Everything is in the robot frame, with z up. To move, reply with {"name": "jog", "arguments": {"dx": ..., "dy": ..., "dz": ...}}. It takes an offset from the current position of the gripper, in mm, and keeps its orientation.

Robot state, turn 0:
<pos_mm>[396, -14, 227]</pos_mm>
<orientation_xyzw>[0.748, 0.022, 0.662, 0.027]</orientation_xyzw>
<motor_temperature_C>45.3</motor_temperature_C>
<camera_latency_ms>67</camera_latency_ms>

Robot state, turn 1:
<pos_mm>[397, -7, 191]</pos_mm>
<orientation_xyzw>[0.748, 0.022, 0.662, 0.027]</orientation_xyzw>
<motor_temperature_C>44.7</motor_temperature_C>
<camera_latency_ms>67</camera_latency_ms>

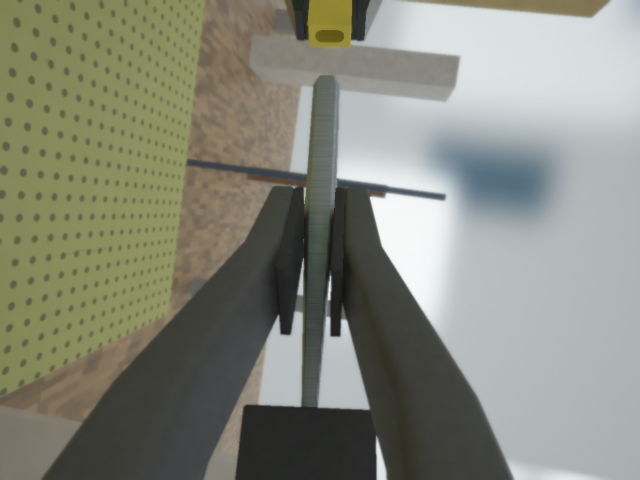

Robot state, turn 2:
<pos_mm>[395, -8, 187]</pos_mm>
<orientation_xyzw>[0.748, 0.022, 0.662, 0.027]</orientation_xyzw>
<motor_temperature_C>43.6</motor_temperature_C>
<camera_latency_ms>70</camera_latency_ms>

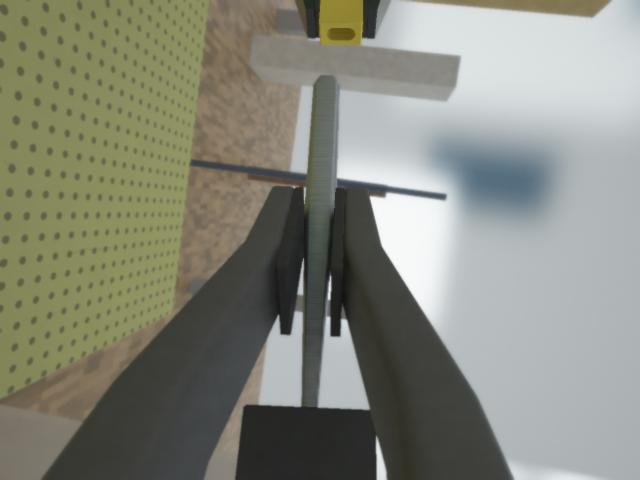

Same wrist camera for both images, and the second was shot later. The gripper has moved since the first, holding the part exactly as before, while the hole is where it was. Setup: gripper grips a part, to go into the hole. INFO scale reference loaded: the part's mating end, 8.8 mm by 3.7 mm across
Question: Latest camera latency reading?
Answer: 70 ms

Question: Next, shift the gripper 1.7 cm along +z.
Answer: {"name": "jog", "arguments": {"dx": 0, "dy": 0, "dz": 17}}

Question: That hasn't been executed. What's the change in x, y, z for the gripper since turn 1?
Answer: [-2, -1, -4]
